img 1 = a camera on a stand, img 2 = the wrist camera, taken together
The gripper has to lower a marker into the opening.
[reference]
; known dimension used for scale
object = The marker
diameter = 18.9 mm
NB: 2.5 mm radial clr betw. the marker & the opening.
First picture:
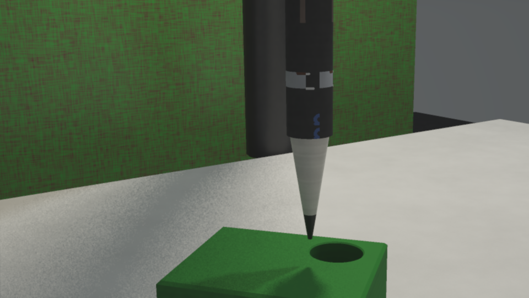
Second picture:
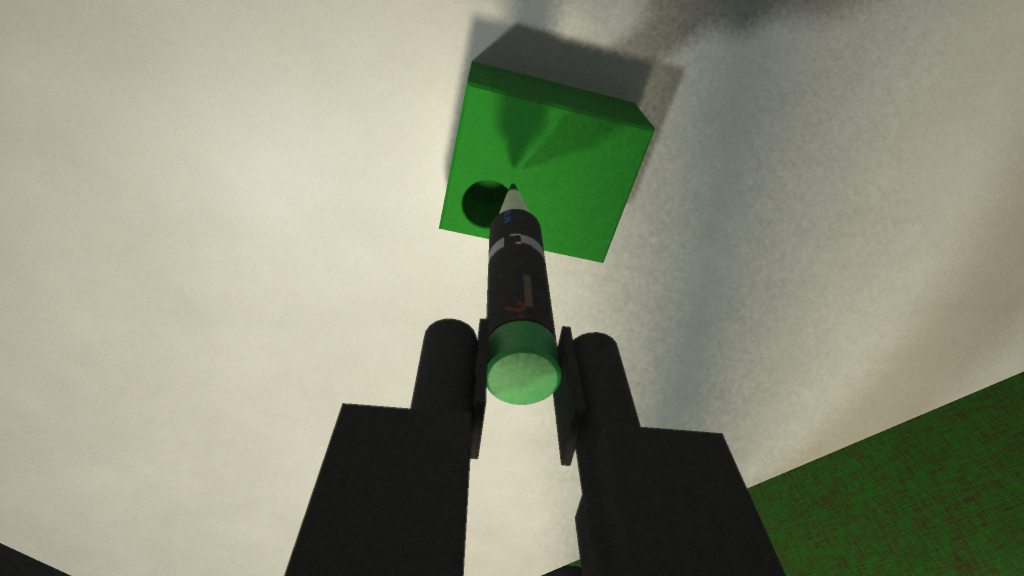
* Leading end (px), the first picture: (310, 238)
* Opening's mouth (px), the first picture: (336, 251)
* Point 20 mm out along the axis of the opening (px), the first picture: (336, 209)
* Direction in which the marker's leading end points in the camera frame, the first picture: [0.02, 0.98, 0.22]
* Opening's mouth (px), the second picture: (487, 204)
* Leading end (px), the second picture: (512, 185)
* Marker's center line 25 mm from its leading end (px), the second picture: (514, 209)
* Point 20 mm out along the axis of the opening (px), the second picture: (486, 223)
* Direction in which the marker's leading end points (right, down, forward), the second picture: [-0.02, -0.54, 0.84]
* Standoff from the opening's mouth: 11.4 mm
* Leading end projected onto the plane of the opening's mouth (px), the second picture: (512, 175)
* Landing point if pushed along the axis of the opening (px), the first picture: (310, 263)
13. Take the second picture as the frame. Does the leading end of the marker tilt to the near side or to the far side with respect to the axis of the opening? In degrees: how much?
0.0°
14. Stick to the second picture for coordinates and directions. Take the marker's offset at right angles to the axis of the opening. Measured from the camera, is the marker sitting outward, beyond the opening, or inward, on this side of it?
Inward
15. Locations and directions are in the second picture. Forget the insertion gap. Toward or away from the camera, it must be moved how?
Away from the camera
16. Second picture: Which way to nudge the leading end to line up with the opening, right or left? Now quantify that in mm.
11.3 mm left
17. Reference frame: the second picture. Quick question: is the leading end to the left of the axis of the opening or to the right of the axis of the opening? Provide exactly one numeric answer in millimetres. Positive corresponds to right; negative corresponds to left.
11.3
